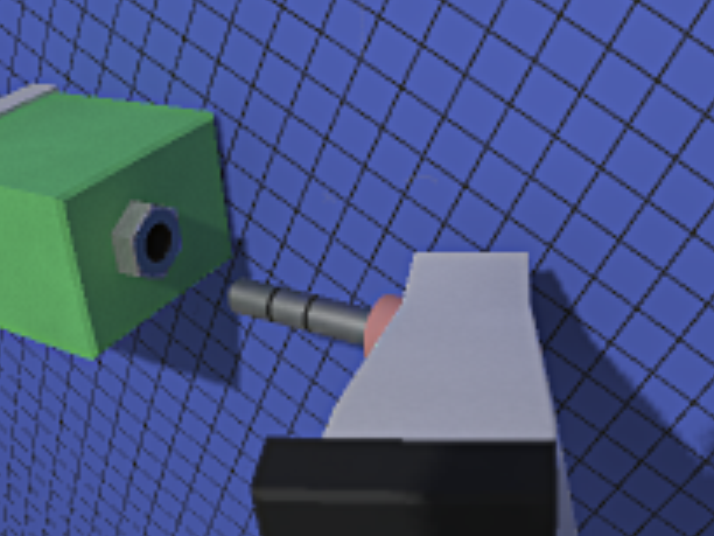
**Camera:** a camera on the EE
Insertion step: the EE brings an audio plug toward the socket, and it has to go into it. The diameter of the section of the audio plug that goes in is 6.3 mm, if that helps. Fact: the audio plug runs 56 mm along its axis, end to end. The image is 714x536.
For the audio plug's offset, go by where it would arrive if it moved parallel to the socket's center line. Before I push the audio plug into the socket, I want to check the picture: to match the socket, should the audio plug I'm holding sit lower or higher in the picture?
higher
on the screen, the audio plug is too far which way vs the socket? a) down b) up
a
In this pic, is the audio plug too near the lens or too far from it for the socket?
Too far
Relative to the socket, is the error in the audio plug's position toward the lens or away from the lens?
Away from the lens
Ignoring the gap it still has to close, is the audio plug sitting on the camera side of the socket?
No
